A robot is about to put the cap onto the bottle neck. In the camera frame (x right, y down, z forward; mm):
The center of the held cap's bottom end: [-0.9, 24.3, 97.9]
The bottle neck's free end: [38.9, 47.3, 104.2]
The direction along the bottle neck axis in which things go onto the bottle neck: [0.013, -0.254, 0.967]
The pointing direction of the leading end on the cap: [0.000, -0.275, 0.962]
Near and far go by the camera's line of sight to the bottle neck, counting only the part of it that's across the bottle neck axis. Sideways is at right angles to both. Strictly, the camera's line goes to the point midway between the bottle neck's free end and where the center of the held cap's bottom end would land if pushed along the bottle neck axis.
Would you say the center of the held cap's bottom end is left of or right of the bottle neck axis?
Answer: left

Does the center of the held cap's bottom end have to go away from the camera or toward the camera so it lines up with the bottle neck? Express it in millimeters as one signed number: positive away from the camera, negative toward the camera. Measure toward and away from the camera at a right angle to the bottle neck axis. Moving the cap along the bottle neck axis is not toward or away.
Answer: 34.2

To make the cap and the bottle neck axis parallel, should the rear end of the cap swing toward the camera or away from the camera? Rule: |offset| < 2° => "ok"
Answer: ok
